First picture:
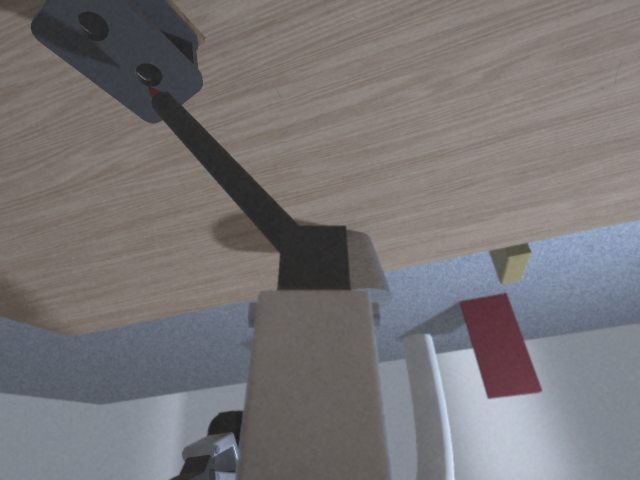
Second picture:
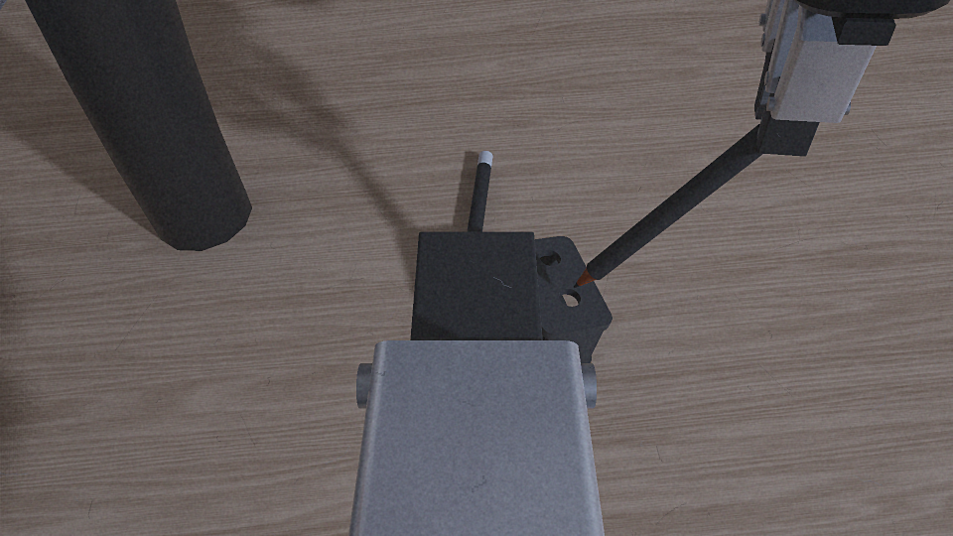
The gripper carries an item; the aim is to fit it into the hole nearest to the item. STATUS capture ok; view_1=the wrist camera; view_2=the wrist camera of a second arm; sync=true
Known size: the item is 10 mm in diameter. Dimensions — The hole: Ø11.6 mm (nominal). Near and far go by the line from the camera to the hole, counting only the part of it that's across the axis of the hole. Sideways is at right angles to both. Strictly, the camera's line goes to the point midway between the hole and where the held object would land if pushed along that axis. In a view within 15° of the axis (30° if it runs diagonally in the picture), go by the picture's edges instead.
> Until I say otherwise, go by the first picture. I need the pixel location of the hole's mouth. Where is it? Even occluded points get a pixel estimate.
(148,75)

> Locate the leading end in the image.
(149,87)

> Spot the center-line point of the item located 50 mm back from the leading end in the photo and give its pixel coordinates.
(198,141)

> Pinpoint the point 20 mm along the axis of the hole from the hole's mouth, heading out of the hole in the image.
(148,100)

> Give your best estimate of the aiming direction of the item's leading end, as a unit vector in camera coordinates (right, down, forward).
[-0.60, -0.61, 0.51]

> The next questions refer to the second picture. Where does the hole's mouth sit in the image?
(569,297)

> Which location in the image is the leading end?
(574,287)

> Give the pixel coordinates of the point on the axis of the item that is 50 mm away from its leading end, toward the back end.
(643,231)

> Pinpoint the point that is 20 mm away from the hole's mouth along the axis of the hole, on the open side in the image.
(579,272)

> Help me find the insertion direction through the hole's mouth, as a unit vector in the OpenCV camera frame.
[-0.14, 0.64, 0.75]

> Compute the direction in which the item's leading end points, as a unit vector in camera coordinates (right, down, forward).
[-0.53, 0.52, 0.67]

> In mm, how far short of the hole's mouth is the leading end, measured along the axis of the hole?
9.3 mm

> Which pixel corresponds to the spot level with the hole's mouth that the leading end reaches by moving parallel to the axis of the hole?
(569,298)

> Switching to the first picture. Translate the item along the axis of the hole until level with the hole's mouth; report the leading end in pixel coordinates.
(149,76)

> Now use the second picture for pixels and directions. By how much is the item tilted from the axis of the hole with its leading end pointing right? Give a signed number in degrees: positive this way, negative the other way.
-23

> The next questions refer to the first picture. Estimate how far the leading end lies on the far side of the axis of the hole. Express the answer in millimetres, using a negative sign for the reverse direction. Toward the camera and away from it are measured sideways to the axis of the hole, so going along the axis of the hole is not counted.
0.6
